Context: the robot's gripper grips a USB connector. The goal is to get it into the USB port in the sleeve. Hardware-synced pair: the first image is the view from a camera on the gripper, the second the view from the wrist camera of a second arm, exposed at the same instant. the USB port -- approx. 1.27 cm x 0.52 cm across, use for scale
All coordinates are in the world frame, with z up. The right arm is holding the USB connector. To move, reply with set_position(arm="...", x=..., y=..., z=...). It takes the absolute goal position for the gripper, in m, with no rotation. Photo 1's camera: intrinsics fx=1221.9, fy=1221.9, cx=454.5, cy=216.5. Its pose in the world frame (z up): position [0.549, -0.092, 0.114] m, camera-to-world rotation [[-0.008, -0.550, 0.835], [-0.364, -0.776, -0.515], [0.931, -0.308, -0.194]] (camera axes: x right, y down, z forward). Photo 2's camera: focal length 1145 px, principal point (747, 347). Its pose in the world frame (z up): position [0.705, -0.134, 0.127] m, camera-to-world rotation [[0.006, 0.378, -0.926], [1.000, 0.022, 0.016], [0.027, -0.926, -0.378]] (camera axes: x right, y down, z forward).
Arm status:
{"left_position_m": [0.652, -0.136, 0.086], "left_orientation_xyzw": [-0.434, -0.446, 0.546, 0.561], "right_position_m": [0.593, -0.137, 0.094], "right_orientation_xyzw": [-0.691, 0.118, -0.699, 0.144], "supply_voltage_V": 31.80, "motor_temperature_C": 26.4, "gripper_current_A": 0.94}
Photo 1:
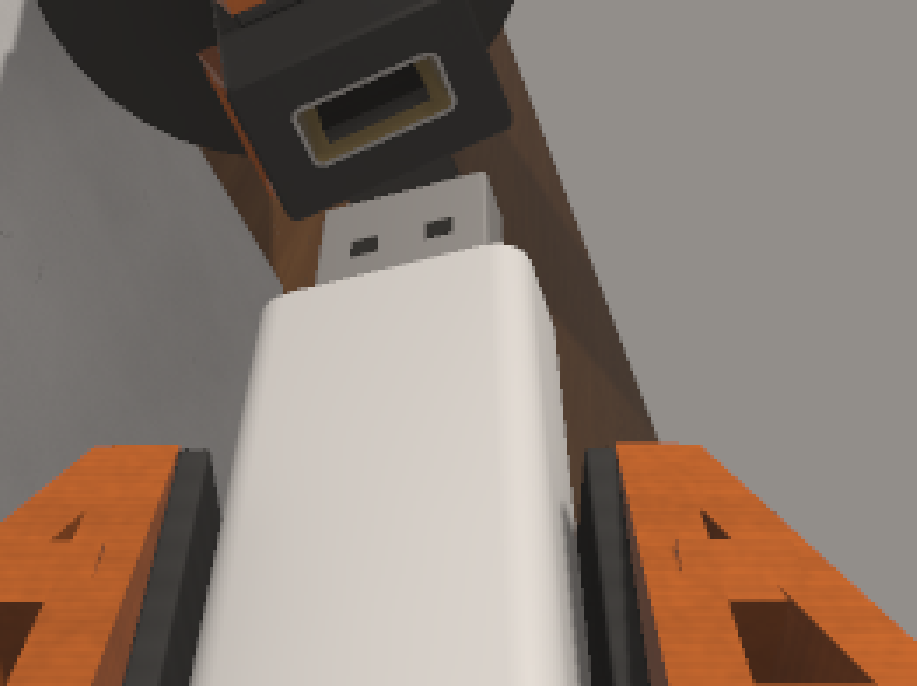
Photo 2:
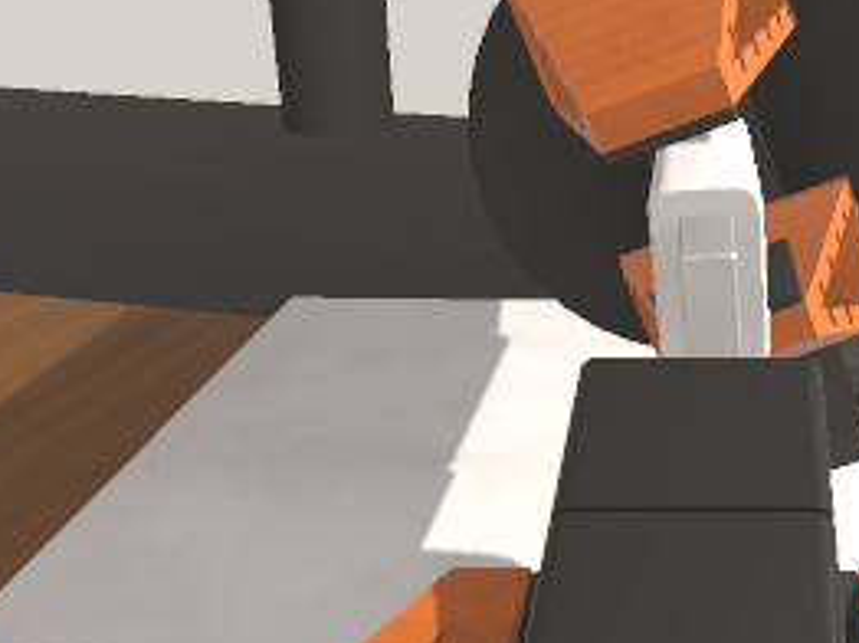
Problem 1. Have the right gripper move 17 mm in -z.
set_position(arm="right", x=0.593, y=-0.137, z=0.077)
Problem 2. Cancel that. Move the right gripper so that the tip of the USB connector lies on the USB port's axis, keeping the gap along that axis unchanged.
set_position(arm="right", x=0.593, y=-0.137, z=0.094)
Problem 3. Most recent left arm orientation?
[-0.434, -0.446, 0.546, 0.561]
